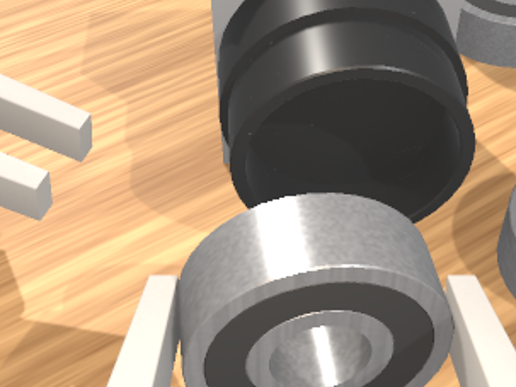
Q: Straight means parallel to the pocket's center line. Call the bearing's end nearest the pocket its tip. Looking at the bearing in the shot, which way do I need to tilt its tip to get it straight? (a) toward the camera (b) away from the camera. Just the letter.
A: a
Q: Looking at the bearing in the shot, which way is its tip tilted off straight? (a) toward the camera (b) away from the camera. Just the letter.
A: b
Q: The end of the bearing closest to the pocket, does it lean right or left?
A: It leans left.
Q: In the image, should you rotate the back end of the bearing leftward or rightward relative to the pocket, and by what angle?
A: Leftward, 5°
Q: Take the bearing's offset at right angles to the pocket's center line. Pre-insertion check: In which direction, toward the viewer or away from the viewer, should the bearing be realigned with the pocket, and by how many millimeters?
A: Away from the viewer, 6.7 mm
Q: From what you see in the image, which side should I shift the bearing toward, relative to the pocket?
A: The right
